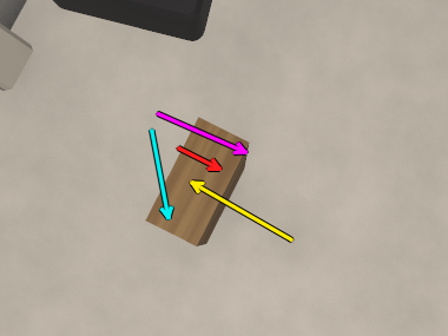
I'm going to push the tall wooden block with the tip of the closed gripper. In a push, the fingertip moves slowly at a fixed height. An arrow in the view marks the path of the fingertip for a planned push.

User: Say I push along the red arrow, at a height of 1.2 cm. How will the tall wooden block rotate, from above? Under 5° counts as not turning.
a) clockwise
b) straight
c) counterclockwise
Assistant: a
